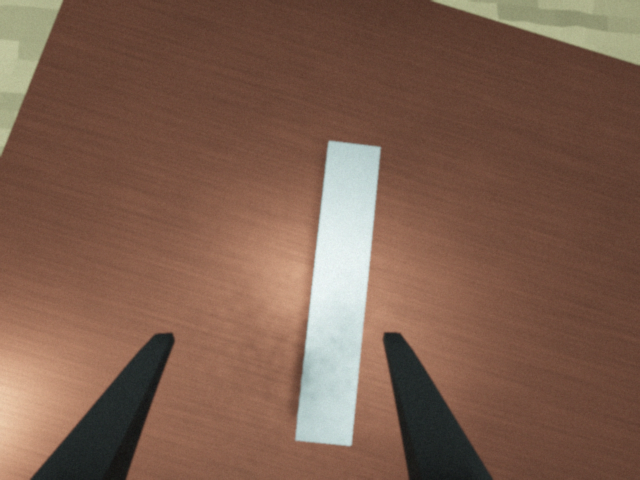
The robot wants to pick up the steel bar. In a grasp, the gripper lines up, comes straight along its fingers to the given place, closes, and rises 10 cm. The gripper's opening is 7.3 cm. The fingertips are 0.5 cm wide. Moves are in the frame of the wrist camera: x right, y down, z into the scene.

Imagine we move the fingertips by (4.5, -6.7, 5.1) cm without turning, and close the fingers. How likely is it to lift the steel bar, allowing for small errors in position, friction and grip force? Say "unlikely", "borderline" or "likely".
unlikely

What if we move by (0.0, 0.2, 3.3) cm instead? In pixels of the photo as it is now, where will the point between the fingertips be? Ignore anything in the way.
(288, 318)

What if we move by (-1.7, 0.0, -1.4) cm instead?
(220, 349)
